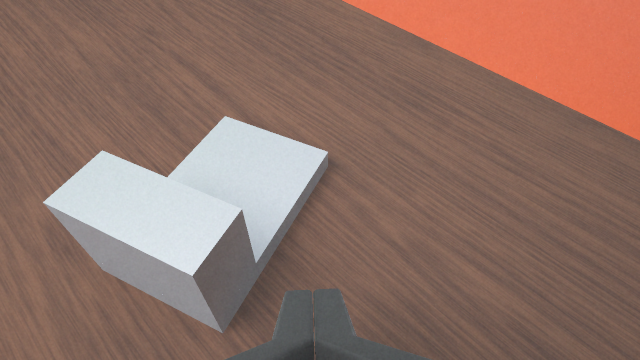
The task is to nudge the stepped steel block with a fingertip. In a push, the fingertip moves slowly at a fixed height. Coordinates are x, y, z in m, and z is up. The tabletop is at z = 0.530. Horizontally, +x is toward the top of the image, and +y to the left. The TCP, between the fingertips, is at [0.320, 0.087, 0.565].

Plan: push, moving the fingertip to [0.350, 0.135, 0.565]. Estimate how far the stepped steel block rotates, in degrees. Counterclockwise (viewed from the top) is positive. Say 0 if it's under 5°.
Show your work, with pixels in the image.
The push goes from [313, 325] to [172, 235].
In the image, it goes mostly left.
The center of mass is at [196, 219]. Projected to the push's height, it's at [184, 191].
The push's line passes below the center of mass.
Pushing left, below the center of mass, turns it clockwise.
Answer: -21

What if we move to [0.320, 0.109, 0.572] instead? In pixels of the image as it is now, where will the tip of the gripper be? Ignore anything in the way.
[232, 313]

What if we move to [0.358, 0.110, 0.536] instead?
[258, 256]
